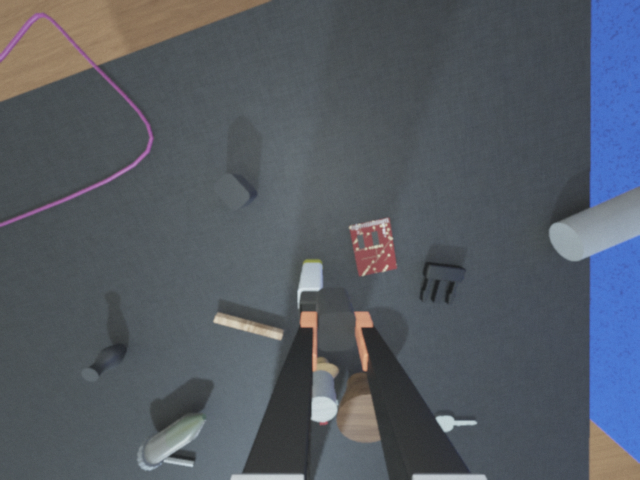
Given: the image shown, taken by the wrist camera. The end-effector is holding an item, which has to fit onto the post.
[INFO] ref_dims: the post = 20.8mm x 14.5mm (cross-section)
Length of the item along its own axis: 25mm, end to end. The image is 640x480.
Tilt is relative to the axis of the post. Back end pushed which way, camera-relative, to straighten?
Toward the camera.
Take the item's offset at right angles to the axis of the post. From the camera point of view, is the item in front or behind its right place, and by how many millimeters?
In front, 9.4 mm
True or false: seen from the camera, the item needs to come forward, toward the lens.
False
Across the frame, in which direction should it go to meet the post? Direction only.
left
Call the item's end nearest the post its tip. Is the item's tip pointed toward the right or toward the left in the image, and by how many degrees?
Toward the left, 4.5°
